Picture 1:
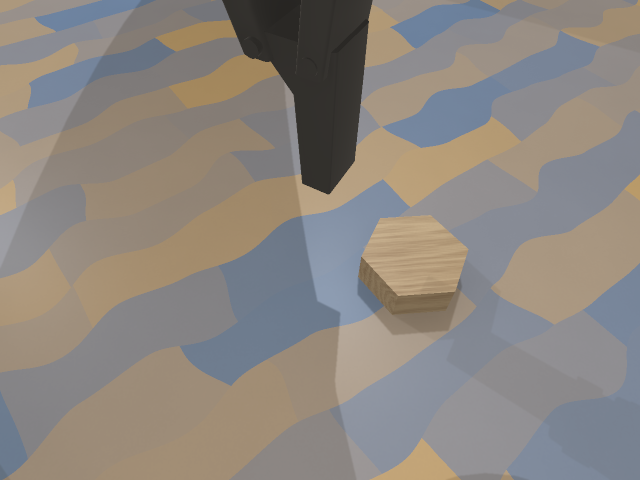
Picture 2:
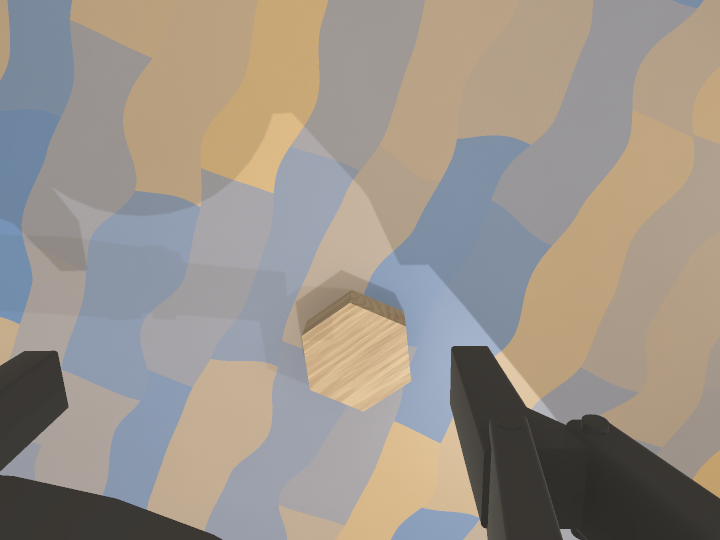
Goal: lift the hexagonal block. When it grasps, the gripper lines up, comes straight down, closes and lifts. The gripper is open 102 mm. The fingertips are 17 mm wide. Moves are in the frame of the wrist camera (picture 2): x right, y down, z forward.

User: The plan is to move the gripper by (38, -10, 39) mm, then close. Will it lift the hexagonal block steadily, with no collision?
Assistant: Yes.

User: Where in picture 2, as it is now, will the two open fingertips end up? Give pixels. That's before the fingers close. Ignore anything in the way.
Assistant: (238, 325) and (543, 321)

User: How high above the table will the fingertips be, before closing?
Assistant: 6 mm

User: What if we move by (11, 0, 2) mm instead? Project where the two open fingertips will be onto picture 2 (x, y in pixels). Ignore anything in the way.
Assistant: (107, 378) and (490, 374)

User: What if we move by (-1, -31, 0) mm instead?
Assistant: (59, 262) and (446, 255)

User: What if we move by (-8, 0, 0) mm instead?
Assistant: (31, 380) and (418, 376)

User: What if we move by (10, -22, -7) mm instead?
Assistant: (85, 296) and (494, 290)

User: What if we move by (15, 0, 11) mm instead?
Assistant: (135, 372) and (496, 368)
